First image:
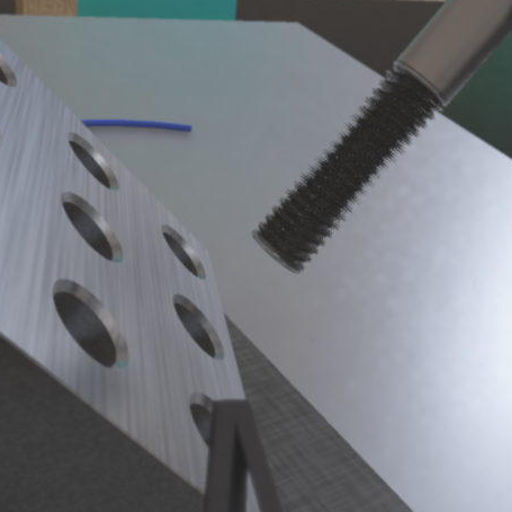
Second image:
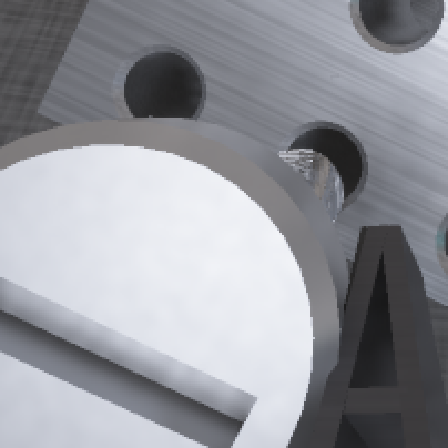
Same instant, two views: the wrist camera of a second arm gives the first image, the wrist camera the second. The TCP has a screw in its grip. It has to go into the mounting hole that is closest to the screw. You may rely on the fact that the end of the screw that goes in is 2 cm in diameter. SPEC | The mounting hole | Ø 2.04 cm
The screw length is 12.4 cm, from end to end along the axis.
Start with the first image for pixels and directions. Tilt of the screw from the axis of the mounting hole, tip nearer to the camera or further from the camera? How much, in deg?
further, 0.3 degrees

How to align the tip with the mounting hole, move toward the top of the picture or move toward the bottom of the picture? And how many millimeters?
down, 3.8 mm

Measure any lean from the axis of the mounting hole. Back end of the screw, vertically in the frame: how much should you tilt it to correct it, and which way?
11.9°, down
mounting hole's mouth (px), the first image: [199, 326]
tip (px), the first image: [275, 253]
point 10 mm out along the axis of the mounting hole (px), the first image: [224, 307]
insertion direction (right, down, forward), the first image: [-0.78, 0.60, 0.14]
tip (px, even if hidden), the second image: [298, 193]
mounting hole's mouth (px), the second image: [321, 168]
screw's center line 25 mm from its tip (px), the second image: [281, 207]
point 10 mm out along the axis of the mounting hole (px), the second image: [309, 176]
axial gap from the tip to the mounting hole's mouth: 31.7 mm
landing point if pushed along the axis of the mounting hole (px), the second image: [336, 165]
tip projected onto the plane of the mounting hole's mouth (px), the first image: [192, 315]

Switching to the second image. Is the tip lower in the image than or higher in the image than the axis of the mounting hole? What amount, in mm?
higher, 0.7 mm

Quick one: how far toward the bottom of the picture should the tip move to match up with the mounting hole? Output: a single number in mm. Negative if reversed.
0.7
